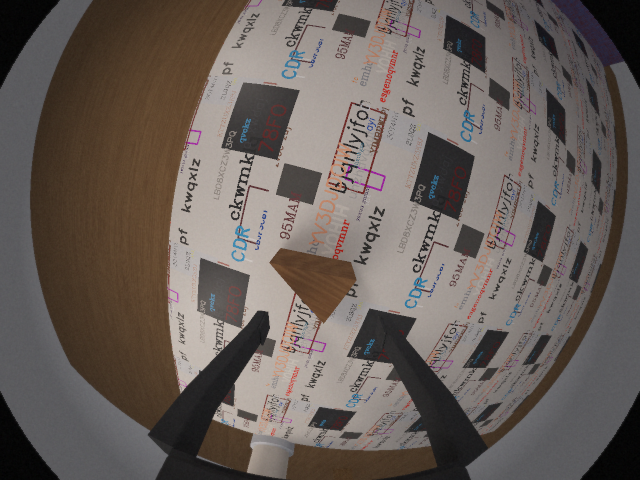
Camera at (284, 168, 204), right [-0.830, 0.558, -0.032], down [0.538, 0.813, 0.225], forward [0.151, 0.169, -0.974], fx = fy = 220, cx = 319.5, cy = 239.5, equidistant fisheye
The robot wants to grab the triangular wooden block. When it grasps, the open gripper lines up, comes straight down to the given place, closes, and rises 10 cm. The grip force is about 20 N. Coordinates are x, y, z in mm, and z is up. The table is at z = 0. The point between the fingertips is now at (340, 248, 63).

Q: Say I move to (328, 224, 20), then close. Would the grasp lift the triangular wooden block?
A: Yes.

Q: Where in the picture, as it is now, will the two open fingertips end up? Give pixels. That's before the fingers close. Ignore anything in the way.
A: (274, 268) and (366, 271)

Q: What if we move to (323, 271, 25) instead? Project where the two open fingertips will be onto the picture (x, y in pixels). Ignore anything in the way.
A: (308, 307) and (394, 307)

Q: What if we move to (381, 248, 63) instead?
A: (234, 337) and (332, 346)

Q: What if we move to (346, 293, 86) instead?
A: (294, 378) and (399, 376)

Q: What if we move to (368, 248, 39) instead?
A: (252, 317) and (343, 323)
